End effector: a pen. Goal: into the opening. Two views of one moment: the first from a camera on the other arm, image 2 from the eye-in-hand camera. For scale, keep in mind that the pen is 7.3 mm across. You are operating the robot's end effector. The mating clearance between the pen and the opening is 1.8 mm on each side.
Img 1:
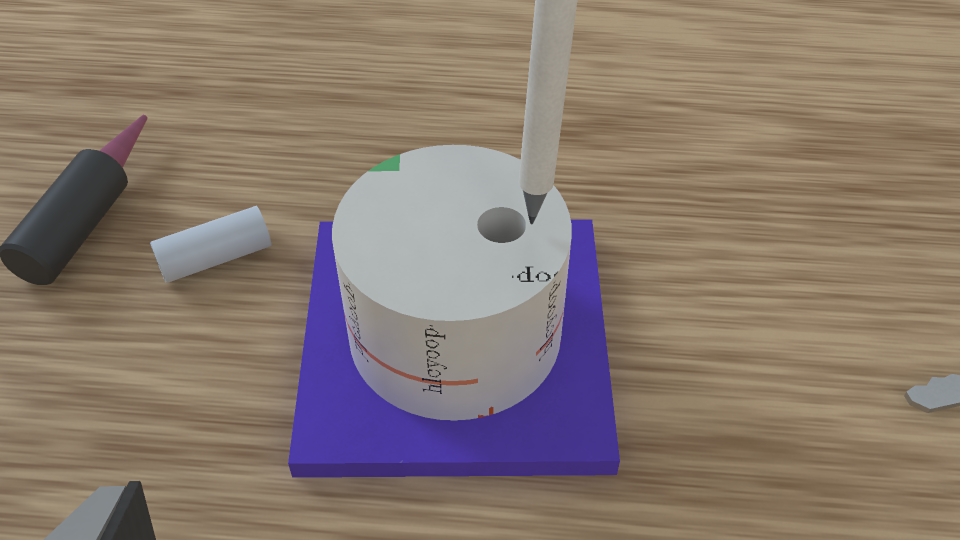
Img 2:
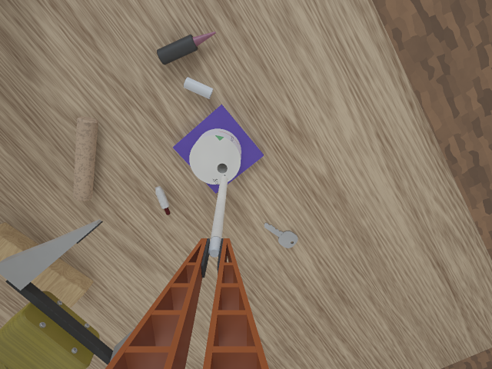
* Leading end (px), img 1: [531, 223]
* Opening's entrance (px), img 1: [501, 224]
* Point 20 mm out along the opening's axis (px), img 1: [503, 158]
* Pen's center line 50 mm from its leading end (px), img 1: [552, 33]
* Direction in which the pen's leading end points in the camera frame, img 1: [-0.03, 0.65, 0.76]
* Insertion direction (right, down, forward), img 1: [0.00, 0.65, 0.76]
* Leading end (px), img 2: [224, 174]
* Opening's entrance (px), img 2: [222, 168]
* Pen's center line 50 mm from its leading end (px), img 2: [222, 194]
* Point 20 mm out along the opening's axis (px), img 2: [220, 174]
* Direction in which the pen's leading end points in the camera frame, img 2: [-0.02, -0.37, 0.93]
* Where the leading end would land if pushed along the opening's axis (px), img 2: [224, 174]
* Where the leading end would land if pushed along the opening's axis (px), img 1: [531, 231]
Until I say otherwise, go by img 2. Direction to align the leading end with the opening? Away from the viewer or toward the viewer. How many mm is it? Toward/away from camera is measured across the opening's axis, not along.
Toward, 5.4 mm
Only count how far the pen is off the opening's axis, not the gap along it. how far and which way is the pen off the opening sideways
4.0 mm right
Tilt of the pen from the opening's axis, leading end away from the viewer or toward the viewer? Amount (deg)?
Toward, 1°
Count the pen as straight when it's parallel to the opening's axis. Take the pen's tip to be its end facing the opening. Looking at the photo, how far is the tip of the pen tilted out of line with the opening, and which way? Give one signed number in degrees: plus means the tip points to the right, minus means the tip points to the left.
-2°
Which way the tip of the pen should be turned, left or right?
It should be turned to the right.
